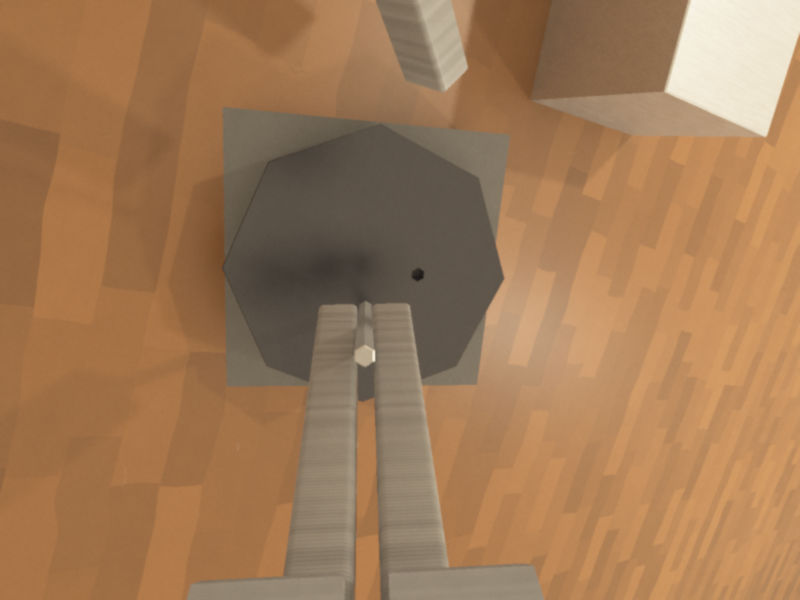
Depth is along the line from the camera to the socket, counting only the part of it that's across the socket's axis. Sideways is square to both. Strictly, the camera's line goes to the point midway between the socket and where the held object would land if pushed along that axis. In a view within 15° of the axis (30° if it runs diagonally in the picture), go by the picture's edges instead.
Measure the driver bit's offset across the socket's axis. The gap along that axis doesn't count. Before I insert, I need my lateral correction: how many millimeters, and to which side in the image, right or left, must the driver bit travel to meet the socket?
22 mm, right

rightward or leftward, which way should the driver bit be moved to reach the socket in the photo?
rightward

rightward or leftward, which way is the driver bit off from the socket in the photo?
leftward

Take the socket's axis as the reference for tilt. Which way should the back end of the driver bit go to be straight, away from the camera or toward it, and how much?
Away from the camera, 12 degrees.
